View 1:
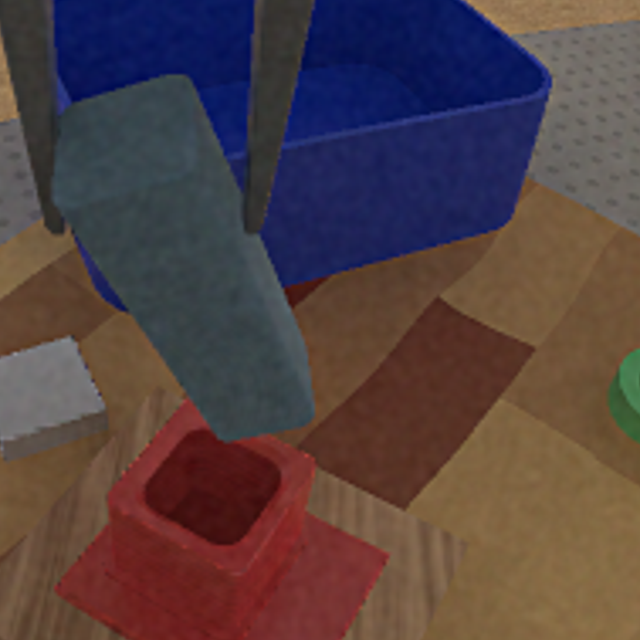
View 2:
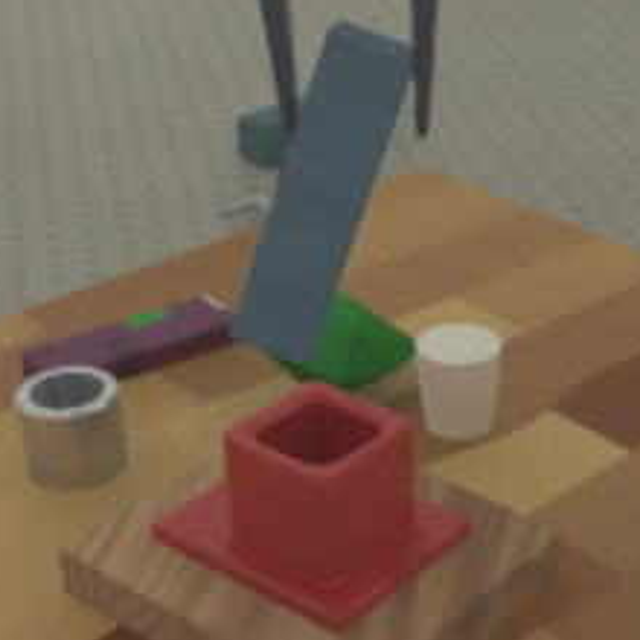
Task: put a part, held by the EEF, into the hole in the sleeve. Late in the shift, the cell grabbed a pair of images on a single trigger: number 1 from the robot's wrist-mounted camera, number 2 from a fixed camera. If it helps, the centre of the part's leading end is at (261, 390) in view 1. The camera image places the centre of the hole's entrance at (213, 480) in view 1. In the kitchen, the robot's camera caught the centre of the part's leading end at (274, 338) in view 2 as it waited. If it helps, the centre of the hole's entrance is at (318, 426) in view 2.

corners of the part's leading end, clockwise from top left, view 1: (213, 360), (301, 340), (313, 422), (219, 441)
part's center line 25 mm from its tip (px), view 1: (219, 312)
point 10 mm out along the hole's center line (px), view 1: (215, 449)
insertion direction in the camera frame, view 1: [0.01, 0.71, 0.70]
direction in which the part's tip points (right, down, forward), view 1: [0.34, 0.55, 0.76]
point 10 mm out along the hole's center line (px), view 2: (316, 385)
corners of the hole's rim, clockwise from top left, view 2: (245, 431), (315, 390), (390, 422), (321, 466)
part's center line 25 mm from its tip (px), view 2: (312, 226)
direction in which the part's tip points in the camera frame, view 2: [-0.34, 0.87, 0.36]
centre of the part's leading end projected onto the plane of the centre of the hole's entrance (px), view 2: (281, 433)
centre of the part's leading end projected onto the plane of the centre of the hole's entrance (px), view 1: (252, 464)
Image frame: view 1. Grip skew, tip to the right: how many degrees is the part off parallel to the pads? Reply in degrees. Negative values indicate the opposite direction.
20
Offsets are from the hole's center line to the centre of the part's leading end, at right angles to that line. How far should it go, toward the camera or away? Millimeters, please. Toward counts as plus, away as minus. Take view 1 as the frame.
+4.2 mm
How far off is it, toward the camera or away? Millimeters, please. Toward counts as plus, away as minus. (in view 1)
-4.2 mm
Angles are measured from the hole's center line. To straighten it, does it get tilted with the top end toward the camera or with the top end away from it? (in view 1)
Top away
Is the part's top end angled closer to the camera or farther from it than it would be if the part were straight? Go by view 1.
It's angled closer to the camera.
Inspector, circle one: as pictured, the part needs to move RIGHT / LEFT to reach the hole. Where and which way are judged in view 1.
Left
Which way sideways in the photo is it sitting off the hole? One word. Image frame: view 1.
right
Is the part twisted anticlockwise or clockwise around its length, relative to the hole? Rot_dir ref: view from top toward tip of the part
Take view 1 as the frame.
anticlockwise
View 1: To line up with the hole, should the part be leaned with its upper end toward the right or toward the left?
Its upper end should be leaned toward the right.
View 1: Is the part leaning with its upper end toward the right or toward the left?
Its upper end is leaning toward the left.
